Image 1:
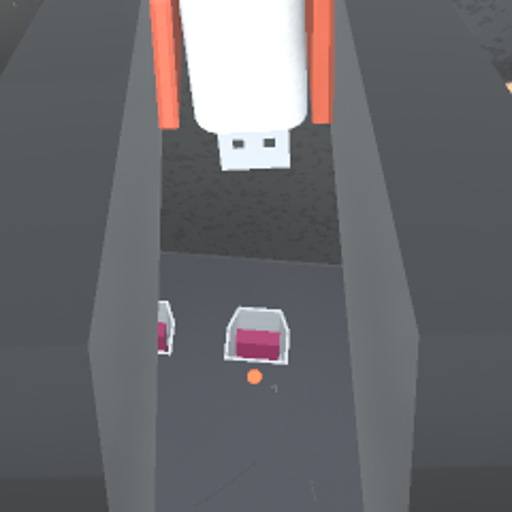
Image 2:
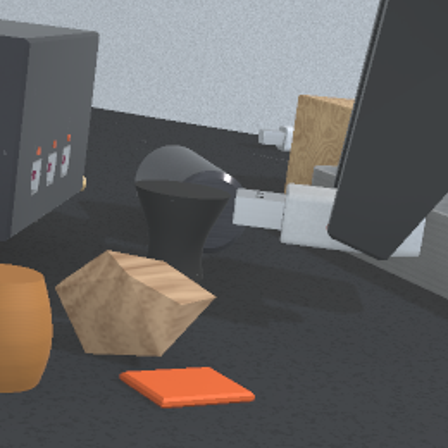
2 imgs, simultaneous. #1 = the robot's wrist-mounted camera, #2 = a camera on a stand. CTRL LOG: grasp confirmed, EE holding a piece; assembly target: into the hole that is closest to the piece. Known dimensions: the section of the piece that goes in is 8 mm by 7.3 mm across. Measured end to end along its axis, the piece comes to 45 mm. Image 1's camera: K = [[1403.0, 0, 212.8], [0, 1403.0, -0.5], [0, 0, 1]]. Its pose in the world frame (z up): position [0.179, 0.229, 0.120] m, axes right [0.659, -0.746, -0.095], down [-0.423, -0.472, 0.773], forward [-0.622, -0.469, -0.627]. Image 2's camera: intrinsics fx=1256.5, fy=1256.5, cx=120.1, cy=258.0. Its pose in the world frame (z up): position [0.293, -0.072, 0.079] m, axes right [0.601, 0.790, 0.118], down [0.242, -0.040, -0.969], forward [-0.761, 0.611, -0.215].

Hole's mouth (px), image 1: (257, 334)
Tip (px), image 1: (255, 143)
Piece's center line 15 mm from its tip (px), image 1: (248, 69)
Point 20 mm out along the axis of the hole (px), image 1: (259, 269)
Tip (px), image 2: (234, 206)
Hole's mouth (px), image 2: (35, 177)
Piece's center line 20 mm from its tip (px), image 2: (316, 216)
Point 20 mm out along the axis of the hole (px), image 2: (113, 188)
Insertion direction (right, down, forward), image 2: [-0.98, -0.15, 0.15]
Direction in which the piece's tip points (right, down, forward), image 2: [-0.99, -0.13, 0.10]
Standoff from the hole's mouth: 50.6 mm
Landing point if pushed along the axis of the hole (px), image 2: (36, 177)
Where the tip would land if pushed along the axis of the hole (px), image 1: (252, 333)
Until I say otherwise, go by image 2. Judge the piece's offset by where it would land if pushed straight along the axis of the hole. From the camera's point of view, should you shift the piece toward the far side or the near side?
The near side
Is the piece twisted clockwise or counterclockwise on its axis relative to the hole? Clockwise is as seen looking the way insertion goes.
Counterclockwise
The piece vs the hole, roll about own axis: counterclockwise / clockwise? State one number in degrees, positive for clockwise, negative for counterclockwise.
-6
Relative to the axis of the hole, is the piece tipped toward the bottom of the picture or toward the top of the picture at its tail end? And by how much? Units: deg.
1° up
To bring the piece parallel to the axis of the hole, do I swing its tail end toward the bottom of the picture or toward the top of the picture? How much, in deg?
1° down
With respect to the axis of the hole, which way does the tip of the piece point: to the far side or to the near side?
Near side
